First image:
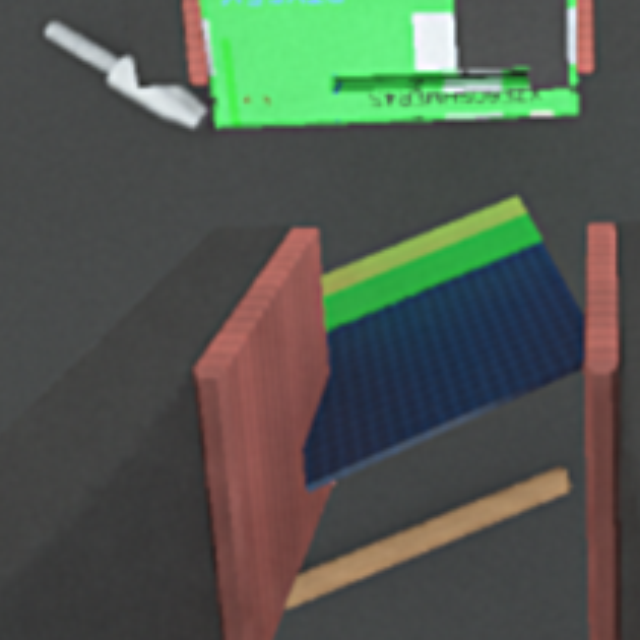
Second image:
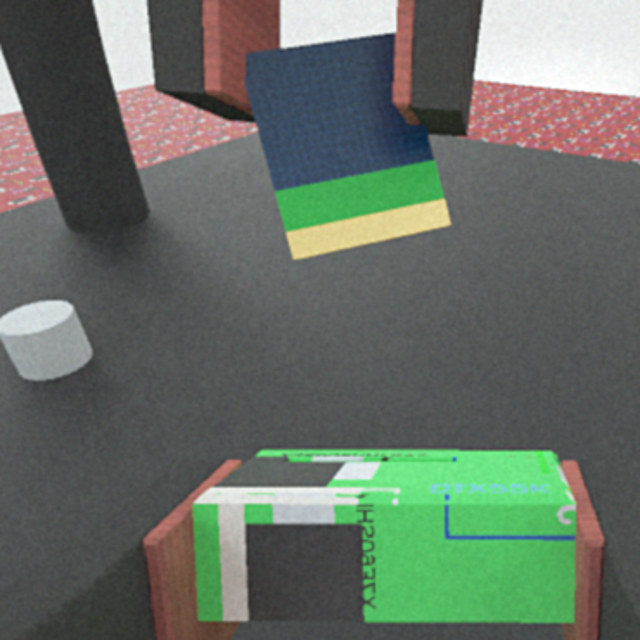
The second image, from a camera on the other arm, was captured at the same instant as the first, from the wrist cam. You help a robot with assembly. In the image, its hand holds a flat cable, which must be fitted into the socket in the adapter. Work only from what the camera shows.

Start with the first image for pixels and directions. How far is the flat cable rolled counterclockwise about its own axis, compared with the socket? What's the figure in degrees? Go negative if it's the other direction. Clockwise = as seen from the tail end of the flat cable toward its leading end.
15
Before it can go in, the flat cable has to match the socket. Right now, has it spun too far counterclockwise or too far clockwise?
counterclockwise
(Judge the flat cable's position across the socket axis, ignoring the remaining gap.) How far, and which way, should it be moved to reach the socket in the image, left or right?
1.7 mm left
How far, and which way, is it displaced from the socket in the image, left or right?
1.7 mm right
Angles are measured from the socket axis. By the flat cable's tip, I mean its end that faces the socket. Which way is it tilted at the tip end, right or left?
left
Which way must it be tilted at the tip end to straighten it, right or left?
right
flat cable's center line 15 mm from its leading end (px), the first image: (431, 322)
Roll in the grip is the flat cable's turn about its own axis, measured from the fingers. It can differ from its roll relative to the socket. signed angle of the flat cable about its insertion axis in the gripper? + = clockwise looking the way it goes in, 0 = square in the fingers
-15°
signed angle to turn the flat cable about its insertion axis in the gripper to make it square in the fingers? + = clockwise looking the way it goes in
+15°
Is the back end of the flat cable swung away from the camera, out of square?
No
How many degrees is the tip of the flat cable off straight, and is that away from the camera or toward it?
5°, away from the camera
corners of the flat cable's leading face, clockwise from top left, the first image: (290, 289), (517, 196), (520, 204), (294, 297)
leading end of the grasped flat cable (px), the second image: (374, 242)
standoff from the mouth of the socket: 32.0 mm
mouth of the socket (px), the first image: (429, 81)
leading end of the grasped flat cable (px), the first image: (408, 245)
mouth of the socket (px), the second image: (372, 459)
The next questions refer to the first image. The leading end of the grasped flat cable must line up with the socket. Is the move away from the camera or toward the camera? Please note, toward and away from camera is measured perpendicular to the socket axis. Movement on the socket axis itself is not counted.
toward
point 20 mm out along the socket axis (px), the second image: (369, 323)
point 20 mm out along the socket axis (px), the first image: (414, 145)
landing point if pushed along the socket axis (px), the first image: (434, 123)
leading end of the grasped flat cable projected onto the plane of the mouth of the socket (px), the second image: (377, 448)
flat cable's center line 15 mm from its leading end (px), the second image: (348, 142)
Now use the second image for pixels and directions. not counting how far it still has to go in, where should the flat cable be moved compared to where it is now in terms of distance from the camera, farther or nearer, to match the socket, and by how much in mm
nearer, 5.7 mm
